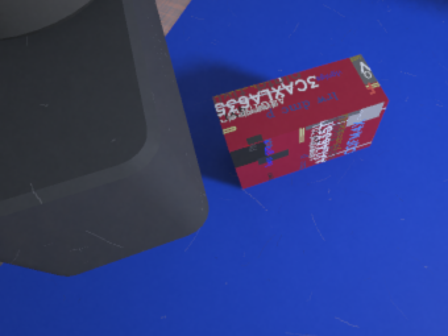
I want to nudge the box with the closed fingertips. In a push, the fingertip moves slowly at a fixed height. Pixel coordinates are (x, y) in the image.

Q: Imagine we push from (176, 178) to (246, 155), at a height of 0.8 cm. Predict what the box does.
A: It slides along with almost no turn.

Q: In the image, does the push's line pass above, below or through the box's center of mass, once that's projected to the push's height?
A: Through it

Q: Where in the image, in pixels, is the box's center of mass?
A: (299, 124)
